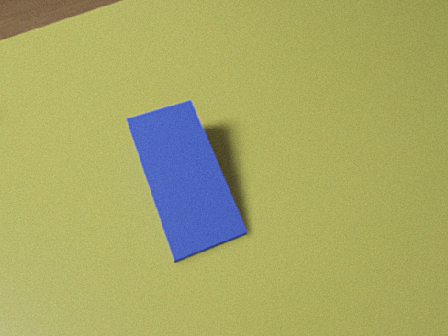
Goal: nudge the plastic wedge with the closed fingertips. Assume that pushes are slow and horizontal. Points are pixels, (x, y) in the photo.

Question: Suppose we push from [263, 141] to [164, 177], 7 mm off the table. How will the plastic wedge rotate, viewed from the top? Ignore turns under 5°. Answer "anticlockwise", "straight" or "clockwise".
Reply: clockwise
